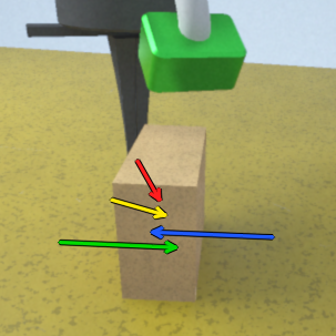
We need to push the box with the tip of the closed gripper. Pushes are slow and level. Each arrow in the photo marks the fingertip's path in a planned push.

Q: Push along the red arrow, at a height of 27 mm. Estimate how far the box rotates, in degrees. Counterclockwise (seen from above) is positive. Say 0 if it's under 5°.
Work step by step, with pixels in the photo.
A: The push goes from [137, 161] to [159, 199].
In the photo, it goes mostly down.
The center of mass is at [167, 205]. Projected to the push's height, it's at [168, 214].
The push's line passes through the center of mass.
Pushing down, through the center of mass, slides it with almost no turn.
Answer: 0
